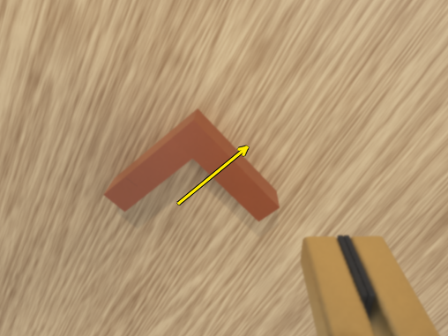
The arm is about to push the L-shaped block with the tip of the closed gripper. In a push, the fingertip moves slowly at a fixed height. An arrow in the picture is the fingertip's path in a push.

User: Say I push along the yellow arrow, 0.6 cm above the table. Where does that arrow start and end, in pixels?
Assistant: From (178, 203) to (246, 147)

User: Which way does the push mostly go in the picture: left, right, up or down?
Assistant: right

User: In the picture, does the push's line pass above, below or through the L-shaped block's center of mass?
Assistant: Below it

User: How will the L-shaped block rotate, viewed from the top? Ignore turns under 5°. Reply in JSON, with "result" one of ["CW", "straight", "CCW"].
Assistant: {"result": "CCW"}
